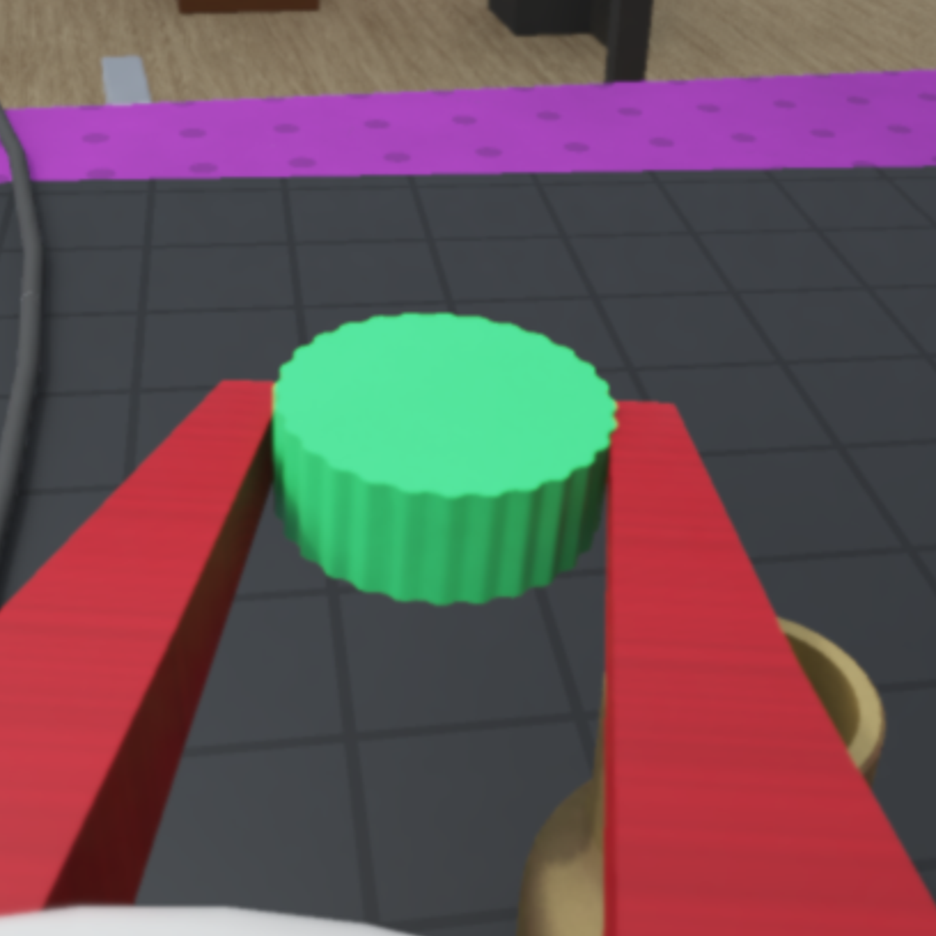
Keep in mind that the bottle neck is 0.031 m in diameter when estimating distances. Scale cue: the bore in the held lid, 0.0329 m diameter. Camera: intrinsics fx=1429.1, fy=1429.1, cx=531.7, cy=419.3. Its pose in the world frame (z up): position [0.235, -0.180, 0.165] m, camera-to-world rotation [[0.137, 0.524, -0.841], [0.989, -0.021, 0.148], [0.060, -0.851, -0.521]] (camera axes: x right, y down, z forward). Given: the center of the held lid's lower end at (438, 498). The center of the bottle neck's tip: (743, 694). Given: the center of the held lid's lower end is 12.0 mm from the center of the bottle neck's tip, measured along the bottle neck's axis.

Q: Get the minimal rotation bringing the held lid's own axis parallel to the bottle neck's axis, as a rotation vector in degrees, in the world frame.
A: [2, -1, 0]
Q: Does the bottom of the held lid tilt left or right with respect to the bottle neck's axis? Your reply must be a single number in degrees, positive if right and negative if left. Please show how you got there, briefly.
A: Bottom at (438, 498)
10 mm back along its center line: (444, 426)
If it were straight, that would be at (441, 425)
The difference has a component of 4.0 px right
At about 8.92 px/mm, that's 4.0 / 8.92 = 0.4 mm
Its top leans asin(0.4 / 10) = 2° that way, so its bottom points left
Answer: -2
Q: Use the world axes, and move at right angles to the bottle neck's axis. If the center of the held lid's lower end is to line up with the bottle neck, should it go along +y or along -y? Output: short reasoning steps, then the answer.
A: Move right ≈ 36.4 mm, along [0.23, 0.97, 0.00]
Move to the far side ≈ -14.2 mm, along [-0.97, 0.23, 0.00]
y: 36.4 × 0.97 + -14.2 × 0.23 = 32.0 mm
Answer: +y
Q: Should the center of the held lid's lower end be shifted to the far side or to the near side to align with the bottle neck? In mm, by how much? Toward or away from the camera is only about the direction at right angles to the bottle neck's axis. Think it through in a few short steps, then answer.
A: Bottom at (438, 498), bottle neck at (743, 694)
Gap along the axis ≈ 12.0 mm
Pushed straight on, it lands at (436, 580)
Its miss has a component of 79.8 px to the far side
Scale that way ≈ 5.63 px/mm
Offset = 79.8 / 5.63 = 14.2 mm
Answer: 14.2 mm to the near side
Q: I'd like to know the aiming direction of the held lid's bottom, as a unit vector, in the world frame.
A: [-0.02, -0.04, -1.00]
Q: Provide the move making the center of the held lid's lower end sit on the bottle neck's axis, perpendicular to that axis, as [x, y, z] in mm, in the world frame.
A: [22.2, 32.1, 0.0]
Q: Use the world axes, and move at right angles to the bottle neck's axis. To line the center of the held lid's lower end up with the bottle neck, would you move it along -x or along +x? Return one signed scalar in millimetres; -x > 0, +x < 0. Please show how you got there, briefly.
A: Move right ≈ 36.4 mm, along [0.23, 0.97, 0.00]
Move to the far side ≈ -14.2 mm, along [-0.97, 0.23, 0.00]
x: 36.4 × 0.23 + -14.2 × -0.97 = 22.1 mm
Answer: -22.1
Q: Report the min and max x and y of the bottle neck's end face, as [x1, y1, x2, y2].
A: [609, 609, 880, 795]
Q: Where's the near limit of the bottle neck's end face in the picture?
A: (748, 794)
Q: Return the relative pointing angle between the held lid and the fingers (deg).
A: 88
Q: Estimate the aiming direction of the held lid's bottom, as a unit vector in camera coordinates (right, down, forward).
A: [-0.10, 0.84, 0.54]
